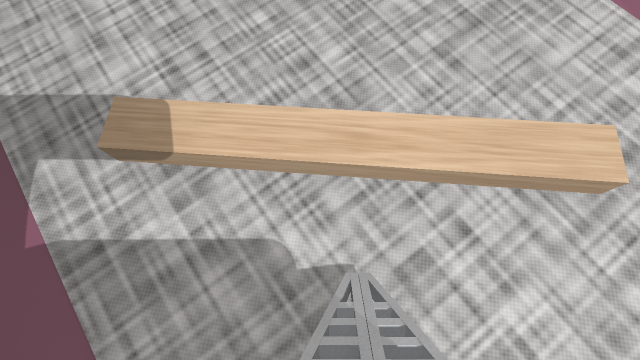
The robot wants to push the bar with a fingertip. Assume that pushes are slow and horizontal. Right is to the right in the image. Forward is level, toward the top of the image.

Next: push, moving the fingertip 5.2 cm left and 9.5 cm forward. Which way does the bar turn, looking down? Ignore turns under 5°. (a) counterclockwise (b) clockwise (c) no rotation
b

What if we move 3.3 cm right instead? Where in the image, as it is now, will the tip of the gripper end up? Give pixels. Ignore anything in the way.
(448, 278)
